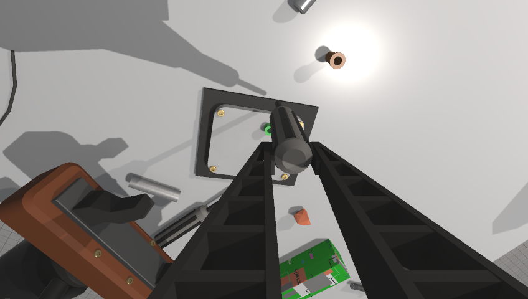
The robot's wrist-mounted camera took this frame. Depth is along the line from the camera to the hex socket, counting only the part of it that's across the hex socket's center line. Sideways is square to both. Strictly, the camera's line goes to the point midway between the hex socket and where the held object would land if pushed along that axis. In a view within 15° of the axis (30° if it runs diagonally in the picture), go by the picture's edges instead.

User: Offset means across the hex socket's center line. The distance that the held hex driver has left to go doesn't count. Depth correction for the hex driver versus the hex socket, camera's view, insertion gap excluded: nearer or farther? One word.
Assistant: farther
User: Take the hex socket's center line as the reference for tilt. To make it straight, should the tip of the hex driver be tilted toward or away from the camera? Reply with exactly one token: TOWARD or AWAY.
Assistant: TOWARD
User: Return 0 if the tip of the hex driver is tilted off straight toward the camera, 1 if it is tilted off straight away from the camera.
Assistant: 1
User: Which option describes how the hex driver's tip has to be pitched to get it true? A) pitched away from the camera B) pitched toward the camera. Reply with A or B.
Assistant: B
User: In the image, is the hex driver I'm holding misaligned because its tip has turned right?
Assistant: Yes
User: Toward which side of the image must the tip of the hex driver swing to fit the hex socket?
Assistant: Left
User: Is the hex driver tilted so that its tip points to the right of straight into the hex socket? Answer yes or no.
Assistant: yes
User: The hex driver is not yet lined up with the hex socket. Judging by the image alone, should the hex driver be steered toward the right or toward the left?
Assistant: Toward the left
